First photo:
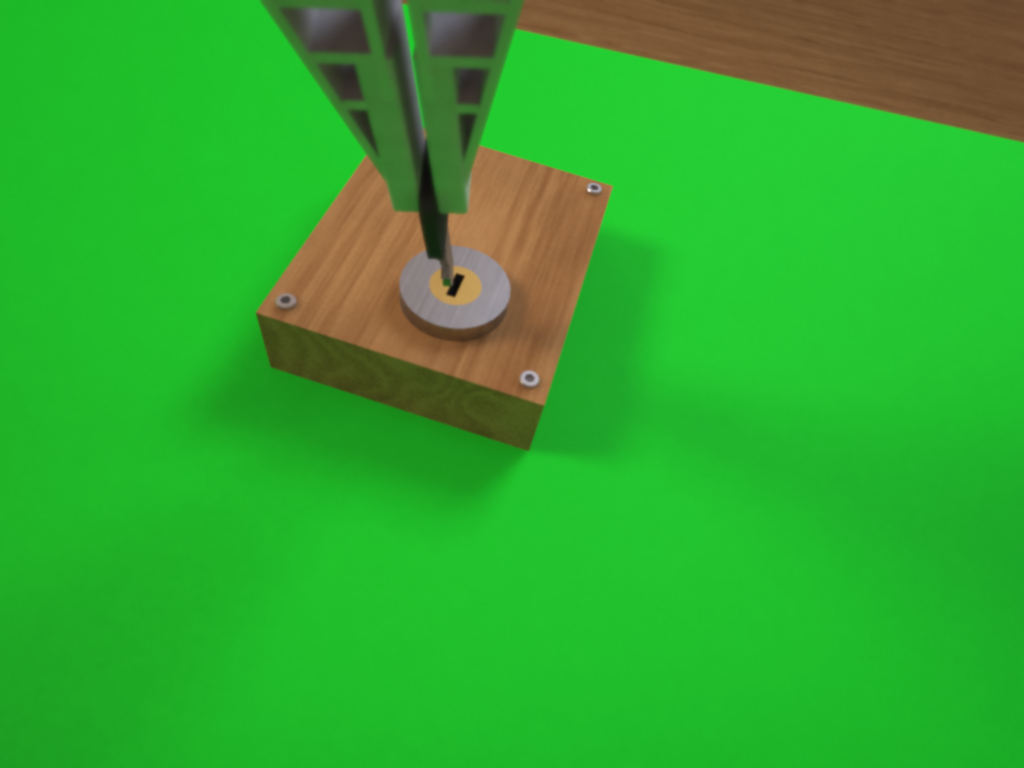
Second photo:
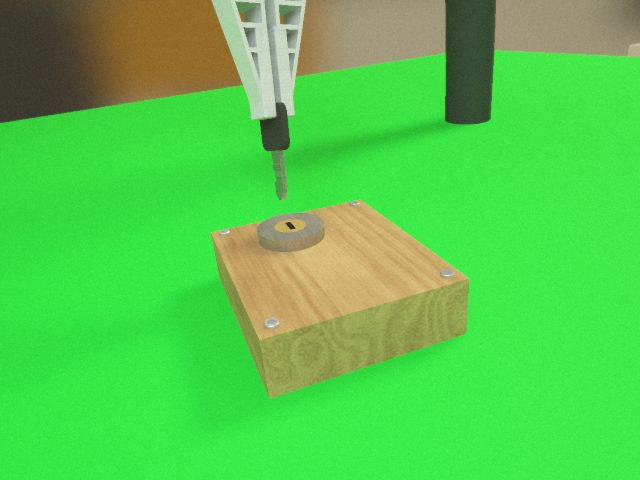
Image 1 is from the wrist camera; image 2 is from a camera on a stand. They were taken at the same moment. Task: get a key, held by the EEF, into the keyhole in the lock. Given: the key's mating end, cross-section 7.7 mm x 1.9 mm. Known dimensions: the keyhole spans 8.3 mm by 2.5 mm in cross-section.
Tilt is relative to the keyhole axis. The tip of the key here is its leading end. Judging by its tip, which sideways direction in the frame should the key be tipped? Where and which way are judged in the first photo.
Left
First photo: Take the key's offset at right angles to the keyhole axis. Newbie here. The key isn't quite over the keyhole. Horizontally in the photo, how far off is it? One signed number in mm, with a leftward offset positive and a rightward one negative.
+1.7 mm
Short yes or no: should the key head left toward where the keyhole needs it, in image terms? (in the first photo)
No
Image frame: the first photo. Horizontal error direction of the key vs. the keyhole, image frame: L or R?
L
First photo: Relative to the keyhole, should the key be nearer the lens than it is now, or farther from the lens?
Farther
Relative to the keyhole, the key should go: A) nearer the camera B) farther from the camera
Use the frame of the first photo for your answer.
B
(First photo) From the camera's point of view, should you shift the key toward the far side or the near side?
The far side
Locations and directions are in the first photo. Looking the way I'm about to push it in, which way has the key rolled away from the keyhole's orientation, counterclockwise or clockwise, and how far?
Counterclockwise, 14.4°.
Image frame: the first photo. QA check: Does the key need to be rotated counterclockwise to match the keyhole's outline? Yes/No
No
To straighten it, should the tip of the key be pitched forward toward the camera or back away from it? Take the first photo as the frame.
The tip should be pitched forward toward the camera.
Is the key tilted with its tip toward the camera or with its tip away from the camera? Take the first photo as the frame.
It's tilted 11.9° with its tip away from the camera.
